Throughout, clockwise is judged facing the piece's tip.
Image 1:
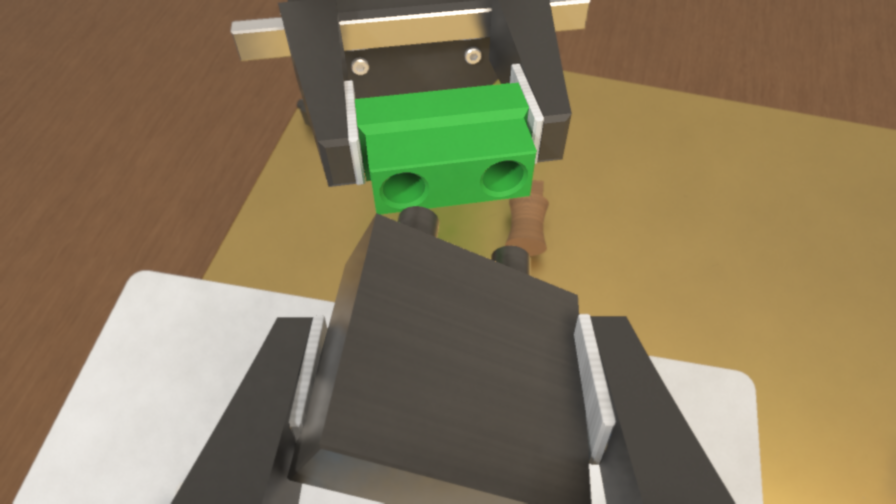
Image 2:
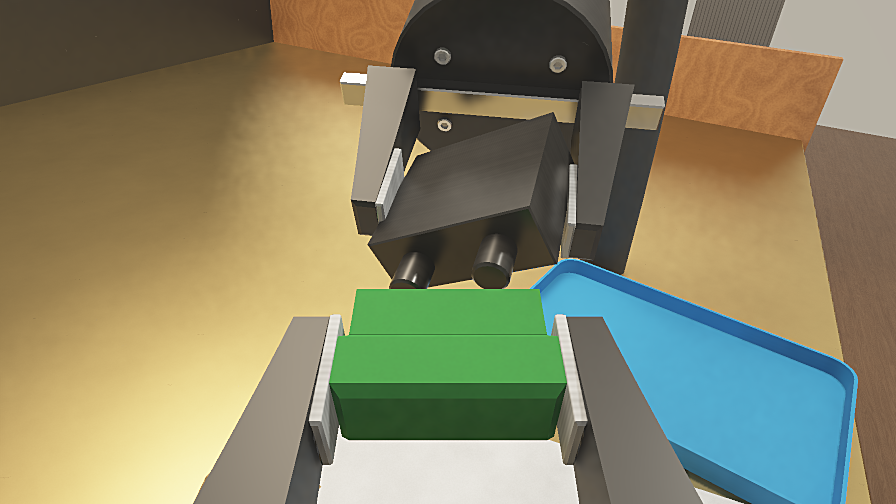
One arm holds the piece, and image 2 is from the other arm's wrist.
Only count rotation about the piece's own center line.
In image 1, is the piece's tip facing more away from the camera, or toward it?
Away

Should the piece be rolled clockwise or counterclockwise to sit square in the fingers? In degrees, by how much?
27° clockwise

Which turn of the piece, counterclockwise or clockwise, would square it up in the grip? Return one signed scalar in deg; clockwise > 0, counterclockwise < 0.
27

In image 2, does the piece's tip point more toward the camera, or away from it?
Toward
